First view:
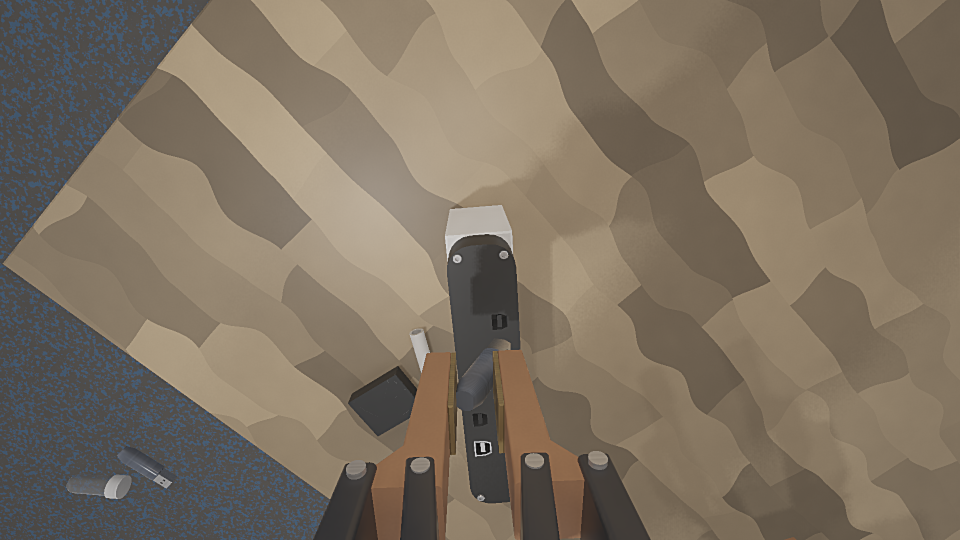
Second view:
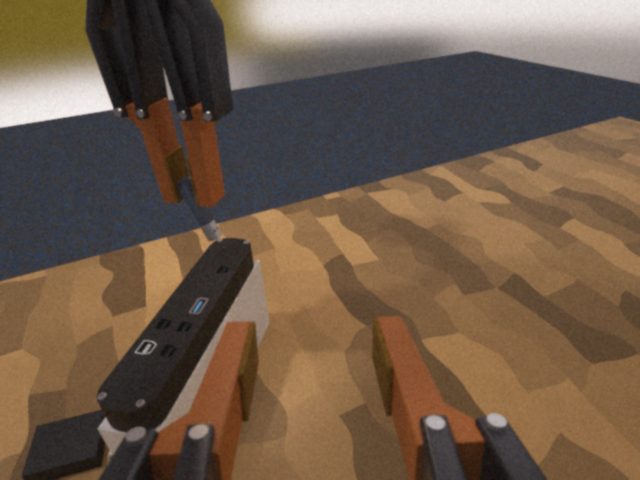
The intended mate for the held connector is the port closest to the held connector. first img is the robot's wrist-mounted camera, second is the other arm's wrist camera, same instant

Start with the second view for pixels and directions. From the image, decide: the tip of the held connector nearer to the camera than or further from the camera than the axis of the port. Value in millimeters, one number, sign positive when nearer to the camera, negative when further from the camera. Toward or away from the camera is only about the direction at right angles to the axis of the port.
-0.7

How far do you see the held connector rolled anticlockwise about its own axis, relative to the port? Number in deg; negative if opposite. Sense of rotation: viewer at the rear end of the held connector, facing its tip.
-3

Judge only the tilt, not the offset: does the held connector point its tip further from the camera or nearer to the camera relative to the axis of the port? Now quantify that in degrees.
16° nearer

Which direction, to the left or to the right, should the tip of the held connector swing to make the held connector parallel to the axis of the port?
left

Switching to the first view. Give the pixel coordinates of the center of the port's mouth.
[499, 321]

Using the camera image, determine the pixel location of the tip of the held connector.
[502, 347]

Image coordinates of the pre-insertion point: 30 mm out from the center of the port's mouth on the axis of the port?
[504, 353]

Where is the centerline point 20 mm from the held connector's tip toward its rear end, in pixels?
[487, 369]

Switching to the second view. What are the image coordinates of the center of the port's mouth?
[223, 269]

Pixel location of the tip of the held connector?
[215, 237]

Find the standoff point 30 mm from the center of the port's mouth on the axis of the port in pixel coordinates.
[215, 233]

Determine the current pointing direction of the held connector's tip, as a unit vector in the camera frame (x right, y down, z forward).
[0.38, 0.85, 0.37]

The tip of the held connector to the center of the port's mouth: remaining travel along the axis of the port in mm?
26.1 mm

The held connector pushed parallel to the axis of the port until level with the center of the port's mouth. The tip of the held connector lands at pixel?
[222, 269]

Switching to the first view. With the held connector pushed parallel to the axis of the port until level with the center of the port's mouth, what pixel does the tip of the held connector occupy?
[498, 320]
